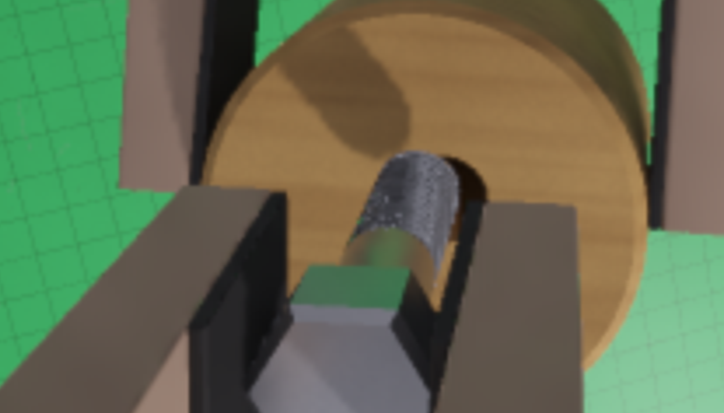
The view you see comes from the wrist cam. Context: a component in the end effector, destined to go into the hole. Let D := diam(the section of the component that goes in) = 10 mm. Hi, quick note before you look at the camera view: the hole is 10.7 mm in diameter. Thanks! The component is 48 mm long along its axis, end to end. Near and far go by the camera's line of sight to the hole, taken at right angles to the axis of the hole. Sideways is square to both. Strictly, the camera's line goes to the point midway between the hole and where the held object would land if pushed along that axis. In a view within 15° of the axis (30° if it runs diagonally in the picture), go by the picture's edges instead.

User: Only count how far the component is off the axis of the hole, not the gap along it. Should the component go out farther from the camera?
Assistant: Yes
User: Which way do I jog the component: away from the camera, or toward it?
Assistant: away
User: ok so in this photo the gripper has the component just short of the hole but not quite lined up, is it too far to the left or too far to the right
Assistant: too far to the left
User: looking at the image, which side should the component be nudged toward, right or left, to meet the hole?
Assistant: right
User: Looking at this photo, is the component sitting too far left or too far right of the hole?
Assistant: It's sitting too far left.
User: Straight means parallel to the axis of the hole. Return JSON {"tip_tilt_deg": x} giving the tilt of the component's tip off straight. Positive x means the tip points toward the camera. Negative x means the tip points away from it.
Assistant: {"tip_tilt_deg": 2}
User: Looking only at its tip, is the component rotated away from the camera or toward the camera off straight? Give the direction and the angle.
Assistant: Toward the camera, 2°
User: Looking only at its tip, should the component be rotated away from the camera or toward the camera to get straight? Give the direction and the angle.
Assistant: Away from the camera, 2°
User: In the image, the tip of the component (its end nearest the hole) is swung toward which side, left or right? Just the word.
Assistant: left
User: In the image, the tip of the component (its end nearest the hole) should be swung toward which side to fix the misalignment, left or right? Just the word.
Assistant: right
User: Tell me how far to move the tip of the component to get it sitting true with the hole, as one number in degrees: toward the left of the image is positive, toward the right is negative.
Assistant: -3°
